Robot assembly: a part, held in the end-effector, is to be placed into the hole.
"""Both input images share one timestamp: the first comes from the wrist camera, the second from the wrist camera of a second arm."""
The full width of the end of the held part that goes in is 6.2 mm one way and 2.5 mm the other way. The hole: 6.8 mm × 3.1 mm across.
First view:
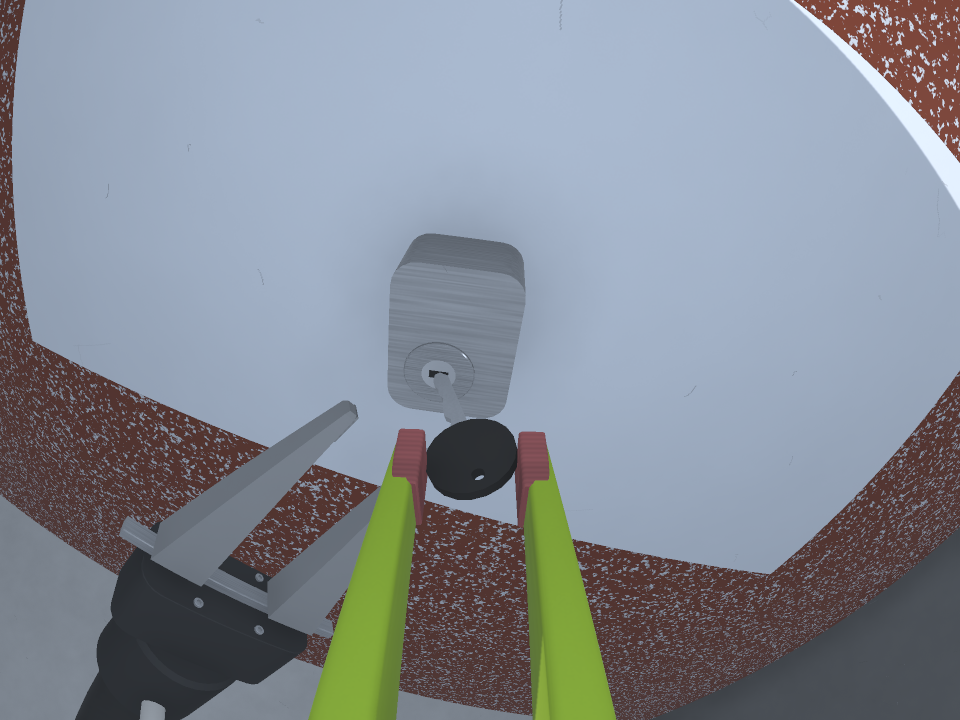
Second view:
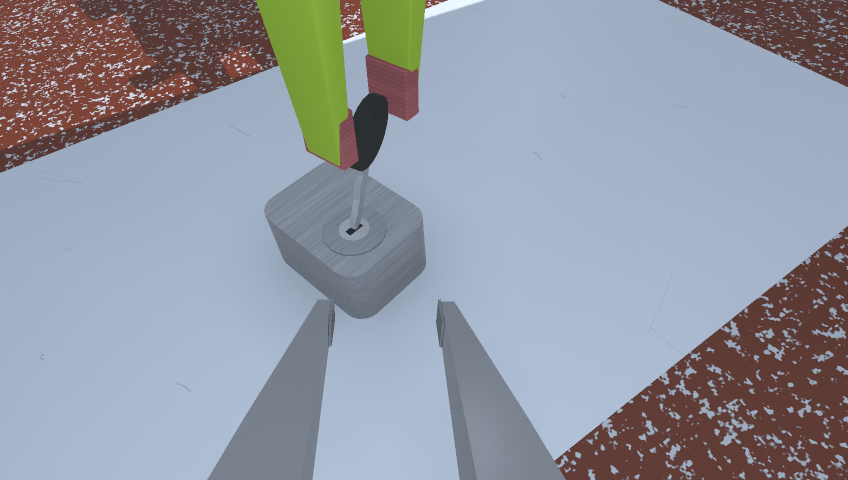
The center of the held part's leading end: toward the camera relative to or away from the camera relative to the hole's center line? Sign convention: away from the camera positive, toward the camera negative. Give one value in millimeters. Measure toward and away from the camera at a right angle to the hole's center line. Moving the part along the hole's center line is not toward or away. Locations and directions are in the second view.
0

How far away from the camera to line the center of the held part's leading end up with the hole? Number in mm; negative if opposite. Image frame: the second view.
0

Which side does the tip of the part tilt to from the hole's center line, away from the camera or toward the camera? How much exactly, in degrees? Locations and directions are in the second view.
toward, 12°

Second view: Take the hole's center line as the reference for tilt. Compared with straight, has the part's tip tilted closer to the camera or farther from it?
Closer to the camera.

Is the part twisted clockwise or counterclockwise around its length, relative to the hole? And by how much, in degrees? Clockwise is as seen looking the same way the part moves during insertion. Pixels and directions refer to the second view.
counterclockwise, 21°

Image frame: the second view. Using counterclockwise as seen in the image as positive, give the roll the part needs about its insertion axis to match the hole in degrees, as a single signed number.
-21

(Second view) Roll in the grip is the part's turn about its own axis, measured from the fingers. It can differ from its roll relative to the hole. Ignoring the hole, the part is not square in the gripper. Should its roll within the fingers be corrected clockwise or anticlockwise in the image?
Clockwise

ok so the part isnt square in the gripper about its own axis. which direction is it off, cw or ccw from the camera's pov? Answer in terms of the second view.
ccw

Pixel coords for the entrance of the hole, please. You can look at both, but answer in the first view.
(438, 374)

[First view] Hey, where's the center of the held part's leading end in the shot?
(438, 376)

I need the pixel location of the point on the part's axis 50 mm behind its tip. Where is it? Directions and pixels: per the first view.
(481, 481)

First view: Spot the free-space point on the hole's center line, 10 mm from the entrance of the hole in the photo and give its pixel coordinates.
(434, 391)

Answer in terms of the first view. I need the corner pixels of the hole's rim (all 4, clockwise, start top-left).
(429, 369), (448, 372), (447, 379), (428, 377)

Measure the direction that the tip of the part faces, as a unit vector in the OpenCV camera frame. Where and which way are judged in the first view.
[-0.30, -0.55, 0.78]

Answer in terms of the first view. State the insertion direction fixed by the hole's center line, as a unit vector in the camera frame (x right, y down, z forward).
[0.06, -0.54, 0.84]

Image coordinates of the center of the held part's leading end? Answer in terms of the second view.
(354, 227)

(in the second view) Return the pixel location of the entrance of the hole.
(354, 228)

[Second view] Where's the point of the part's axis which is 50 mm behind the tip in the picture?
(371, 106)

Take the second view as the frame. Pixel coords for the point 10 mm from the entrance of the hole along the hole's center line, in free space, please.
(350, 211)

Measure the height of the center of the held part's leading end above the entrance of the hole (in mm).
1 mm

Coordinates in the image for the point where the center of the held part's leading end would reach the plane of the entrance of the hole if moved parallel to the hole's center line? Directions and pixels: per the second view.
(354, 228)

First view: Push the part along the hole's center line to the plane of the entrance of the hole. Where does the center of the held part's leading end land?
(438, 375)
